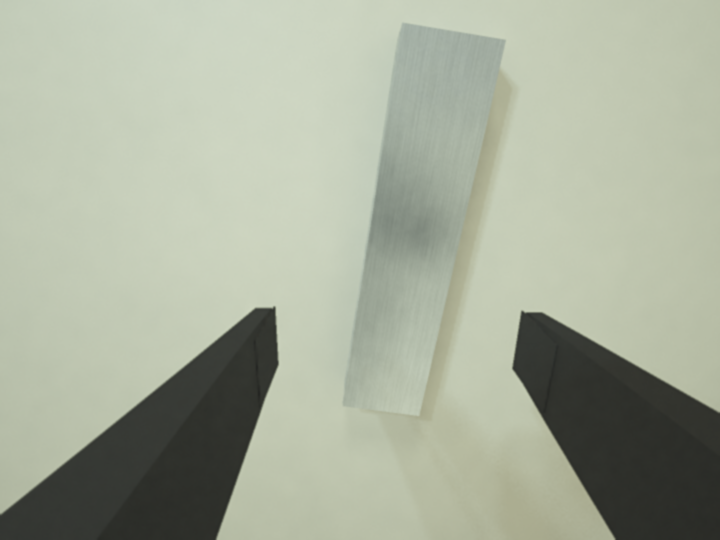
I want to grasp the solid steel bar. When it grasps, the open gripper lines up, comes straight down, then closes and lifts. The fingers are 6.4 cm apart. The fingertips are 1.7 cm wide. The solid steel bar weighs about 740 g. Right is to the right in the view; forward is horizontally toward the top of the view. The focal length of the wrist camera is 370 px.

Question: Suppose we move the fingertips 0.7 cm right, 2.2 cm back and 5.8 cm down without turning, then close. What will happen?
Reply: It swings in the fingers, since they grip too far from its center of mass.

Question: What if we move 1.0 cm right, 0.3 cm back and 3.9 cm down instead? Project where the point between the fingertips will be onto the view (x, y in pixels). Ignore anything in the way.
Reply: (413, 295)

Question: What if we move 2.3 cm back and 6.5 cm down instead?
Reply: (382, 315)

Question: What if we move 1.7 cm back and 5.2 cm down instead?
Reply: (384, 315)

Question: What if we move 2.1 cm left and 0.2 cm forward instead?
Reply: (318, 332)

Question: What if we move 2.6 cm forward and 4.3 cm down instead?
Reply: (388, 215)

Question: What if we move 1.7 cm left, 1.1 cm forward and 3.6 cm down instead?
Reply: (339, 261)

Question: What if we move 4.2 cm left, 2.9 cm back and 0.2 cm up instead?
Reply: (247, 432)
